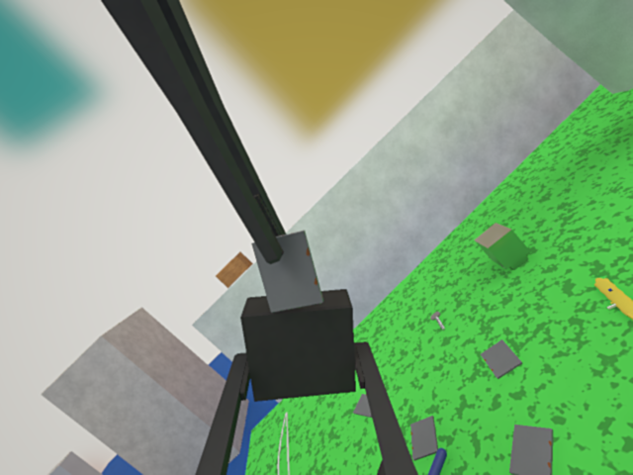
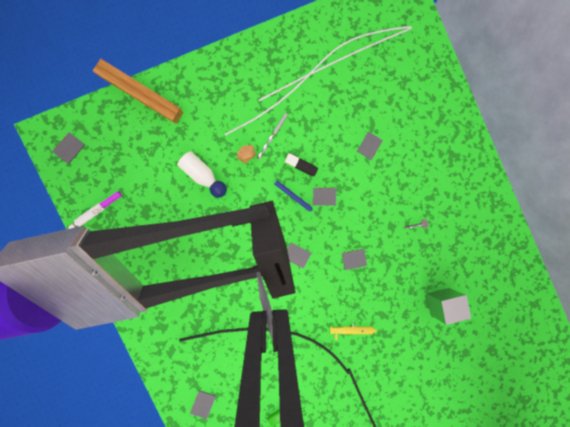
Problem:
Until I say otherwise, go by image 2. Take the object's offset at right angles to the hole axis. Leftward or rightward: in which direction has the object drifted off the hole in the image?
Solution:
Leftward

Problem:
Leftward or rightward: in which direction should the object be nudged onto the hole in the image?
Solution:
Rightward

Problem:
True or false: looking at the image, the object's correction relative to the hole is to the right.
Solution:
True

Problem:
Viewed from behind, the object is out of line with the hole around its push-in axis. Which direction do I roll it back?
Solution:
Counterclockwise

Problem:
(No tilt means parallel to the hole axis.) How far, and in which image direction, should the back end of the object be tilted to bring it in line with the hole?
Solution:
9° to the left

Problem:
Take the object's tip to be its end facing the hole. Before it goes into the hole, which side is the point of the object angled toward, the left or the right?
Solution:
It's angled toward the left.

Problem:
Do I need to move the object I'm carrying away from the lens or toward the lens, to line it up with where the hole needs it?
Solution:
I need to move it toward the lens.

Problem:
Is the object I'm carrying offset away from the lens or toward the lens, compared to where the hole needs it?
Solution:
It's offset away from the lens.

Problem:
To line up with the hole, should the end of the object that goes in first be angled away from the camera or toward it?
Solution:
toward
